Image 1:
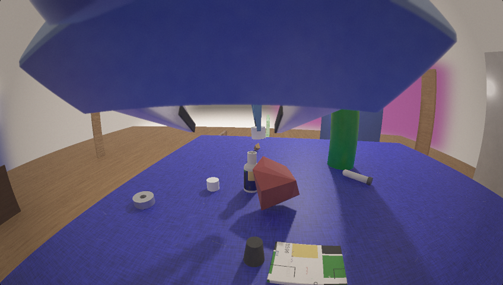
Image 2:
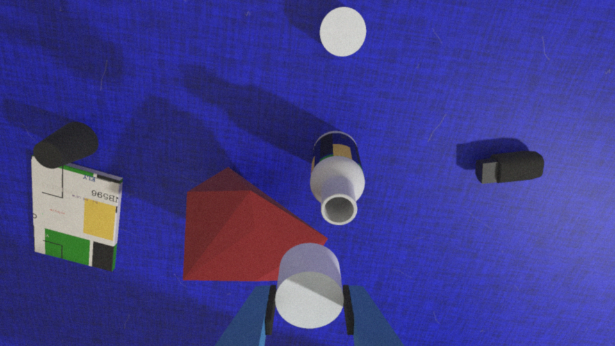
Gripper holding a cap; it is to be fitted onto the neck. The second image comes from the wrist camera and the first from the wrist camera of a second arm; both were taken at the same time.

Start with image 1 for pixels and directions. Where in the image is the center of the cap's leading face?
(258, 138)
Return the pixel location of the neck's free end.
(252, 152)
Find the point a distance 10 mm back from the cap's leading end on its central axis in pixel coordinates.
(258, 132)
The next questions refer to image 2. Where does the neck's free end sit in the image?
(338, 209)
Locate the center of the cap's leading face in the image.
(309, 268)
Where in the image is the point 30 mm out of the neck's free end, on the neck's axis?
(341, 251)
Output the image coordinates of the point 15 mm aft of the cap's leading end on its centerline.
(309, 294)
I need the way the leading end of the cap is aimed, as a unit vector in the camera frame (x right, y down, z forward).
[0.00, -0.32, 0.95]
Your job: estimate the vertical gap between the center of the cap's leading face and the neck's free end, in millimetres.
28.4 mm
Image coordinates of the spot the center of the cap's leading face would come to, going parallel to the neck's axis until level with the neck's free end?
(312, 228)
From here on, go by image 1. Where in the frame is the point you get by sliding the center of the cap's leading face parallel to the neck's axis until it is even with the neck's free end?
(258, 154)
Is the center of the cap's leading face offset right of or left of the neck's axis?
right
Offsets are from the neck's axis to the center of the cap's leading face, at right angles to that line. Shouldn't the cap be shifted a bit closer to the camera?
No
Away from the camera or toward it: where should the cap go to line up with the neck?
Away from it
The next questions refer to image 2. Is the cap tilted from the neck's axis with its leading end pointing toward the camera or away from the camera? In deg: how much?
away, 5.3°
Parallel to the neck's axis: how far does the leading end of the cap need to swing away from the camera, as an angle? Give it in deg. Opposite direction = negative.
-5.3
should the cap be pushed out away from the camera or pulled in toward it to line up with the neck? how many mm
pulled in toward the camera, 9.9 mm
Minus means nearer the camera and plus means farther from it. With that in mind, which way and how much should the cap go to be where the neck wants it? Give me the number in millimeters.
-9.9 mm
